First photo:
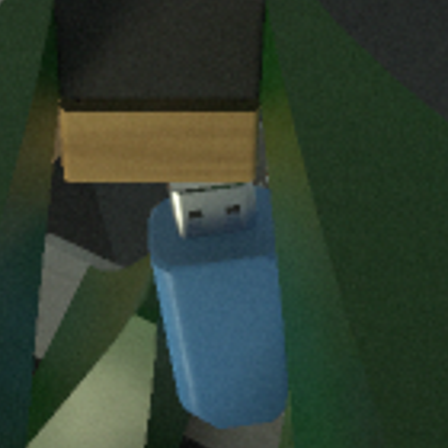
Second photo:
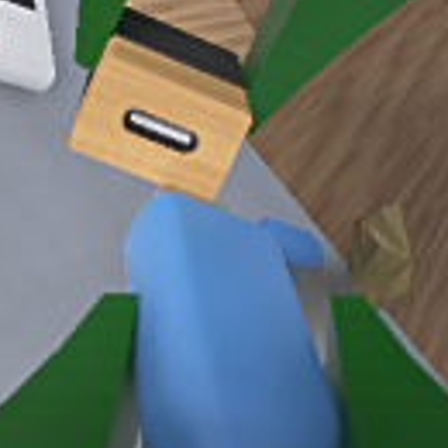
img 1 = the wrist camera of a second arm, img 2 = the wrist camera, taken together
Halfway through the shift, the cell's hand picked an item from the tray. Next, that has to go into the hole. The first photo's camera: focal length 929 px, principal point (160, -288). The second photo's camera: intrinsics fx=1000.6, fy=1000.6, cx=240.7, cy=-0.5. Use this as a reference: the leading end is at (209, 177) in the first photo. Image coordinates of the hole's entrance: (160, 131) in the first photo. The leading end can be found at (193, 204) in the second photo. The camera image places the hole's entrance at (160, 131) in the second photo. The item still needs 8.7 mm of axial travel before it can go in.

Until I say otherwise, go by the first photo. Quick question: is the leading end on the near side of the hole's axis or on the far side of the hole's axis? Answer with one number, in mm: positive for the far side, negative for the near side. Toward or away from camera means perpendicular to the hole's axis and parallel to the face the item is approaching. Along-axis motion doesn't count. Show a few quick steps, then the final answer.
The first photo: leading end at (209, 177), hole at (160, 131)
The second photo: leading end at (193, 204), hole at (160, 131)
Let g be the gap along the axis, d the offset away from the first photo's camera, and s the offset to the right in the first photo
s ≈ 4.7 mm
In the first photo it looks 4.0 mm out along the axis: 0.68 g - 0.73 d + 0.03 s = 4.0
In the second photo it looks 6.9 mm out along the axis: 0.36 g + 0.88 d + 0.31 s = 6.9
Solving: g = 8.6 mm, d = 2.7 mm
Final answer: +2.7

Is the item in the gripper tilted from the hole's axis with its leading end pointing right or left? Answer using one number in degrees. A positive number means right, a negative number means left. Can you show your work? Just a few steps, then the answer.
Leading end at (209, 177)
30 mm back along its center line: (237, 361)
If it were straight, that would be at (203, 375)
The difference has a component of 33.5 px right
At about 9.1 px/mm, that's 33.5 / 9.1 = 3.7 mm
Its rear end leans asin(3.7 / 30) = 7° that way, so its leading end points left
Final answer: -7

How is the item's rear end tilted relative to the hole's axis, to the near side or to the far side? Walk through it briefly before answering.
Leading end at (209, 177)
30 mm back along its center line: (237, 361)
If it were straight, that would be at (203, 375)
The difference has a component of 14.2 px to the far side
At about 9.45 px/mm, that's 14.2 / 9.45 = 1.5 mm
Its rear end leans asin(1.5 / 30) = 3° that way, so its leading end points to the near side
Final answer: far side

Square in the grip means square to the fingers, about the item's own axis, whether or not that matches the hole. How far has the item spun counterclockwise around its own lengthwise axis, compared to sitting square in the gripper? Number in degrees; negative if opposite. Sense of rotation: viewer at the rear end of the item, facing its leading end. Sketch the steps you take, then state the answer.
Across its leading end, its midline runs from (167, 182) to (251, 171)
Square in the fingers, that would run from (171, 165) to (249, 189)
So it's rolled about 27° clockwise
Final answer: -27

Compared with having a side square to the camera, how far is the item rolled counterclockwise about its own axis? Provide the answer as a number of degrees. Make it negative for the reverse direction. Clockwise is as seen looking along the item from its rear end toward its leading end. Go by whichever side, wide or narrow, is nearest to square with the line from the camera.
+2
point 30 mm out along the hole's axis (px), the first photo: (160, 347)
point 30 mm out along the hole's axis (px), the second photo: (153, 275)
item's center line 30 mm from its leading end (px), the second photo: (242, 426)
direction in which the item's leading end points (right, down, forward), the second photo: [-0.15, -0.32, 0.93]
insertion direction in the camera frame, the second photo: [-0.06, -0.23, 0.97]
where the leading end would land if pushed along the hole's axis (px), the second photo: (192, 168)
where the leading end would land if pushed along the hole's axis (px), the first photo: (211, 109)
